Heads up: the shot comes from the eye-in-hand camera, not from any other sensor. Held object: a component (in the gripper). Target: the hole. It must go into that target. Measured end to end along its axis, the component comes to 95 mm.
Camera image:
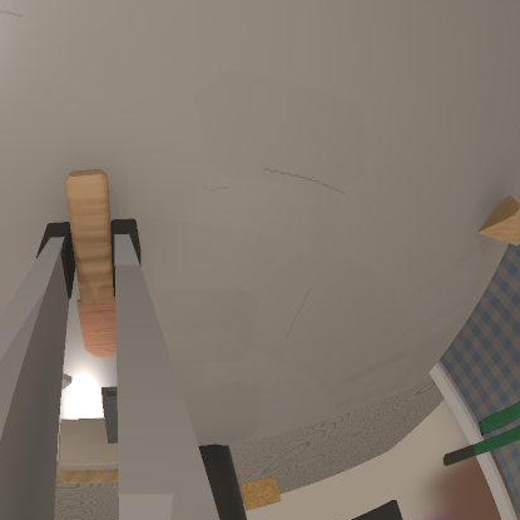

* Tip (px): (104,356)
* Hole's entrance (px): (125,392)
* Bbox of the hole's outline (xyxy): [106, 388, 144, 396]
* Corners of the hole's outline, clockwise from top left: (106,391), (143,388), (144,393), (107,396)
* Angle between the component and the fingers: 90 degrees
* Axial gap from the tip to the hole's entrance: 0.0218 m
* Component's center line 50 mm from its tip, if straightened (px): (96,278)
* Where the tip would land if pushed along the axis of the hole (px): (106,380)

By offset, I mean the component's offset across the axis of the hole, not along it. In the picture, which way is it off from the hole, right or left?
left

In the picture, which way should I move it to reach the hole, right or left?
right

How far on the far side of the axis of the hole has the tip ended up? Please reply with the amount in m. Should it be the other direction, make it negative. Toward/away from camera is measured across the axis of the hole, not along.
0.0092

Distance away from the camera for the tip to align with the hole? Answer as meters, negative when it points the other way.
-0.0092

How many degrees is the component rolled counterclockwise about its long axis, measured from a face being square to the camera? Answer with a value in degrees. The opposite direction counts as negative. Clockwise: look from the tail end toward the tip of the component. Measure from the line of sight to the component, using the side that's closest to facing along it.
-3

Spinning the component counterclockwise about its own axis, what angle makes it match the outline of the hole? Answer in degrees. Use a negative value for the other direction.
0
